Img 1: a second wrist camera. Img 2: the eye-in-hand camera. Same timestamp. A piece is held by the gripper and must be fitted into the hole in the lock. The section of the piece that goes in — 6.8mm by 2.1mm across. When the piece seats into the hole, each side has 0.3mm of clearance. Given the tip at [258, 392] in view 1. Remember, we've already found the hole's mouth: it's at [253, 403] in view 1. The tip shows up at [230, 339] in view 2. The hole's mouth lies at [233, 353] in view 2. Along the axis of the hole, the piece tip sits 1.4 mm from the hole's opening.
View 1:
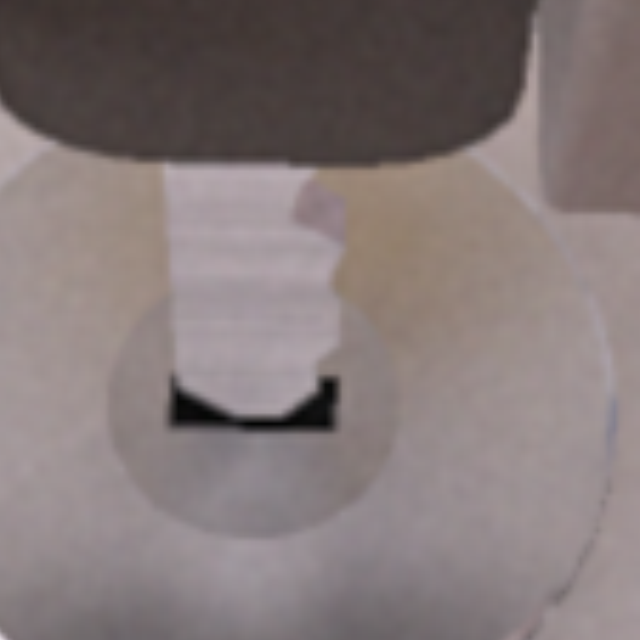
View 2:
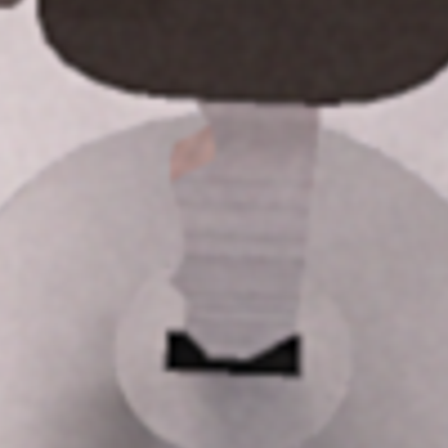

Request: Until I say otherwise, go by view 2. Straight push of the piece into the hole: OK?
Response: Yes. It's lined up and straight, so push it straight in.
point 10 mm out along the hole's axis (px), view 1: [252, 307]
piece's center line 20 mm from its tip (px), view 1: [257, 182]
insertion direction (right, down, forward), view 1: [0.02, 0.28, 0.96]
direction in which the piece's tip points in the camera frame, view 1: [0.02, 0.28, 0.96]
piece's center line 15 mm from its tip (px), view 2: [240, 187]
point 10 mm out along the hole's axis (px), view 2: [240, 257]
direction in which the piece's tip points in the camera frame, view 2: [-0.03, 0.44, 0.90]
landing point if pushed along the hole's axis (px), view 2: [229, 352]
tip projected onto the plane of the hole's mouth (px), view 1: [258, 405]
